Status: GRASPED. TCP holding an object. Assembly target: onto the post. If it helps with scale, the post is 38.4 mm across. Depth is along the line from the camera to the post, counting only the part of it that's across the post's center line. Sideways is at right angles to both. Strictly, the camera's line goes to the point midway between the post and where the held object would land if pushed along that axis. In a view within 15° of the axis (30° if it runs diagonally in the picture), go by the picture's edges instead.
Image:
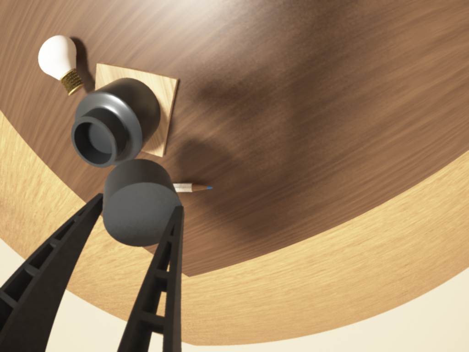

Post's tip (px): [92, 144]
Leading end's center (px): [138, 190]
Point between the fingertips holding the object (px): [138, 203]
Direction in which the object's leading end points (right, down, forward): [-0.45, -0.49, 0.75]
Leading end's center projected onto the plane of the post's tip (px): [146, 176]
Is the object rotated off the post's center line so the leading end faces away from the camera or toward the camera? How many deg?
Away, 25.2°
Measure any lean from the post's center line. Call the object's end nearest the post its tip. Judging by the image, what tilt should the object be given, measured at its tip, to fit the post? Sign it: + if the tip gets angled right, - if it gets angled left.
15.9°
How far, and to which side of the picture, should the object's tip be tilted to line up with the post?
15.9° to the right
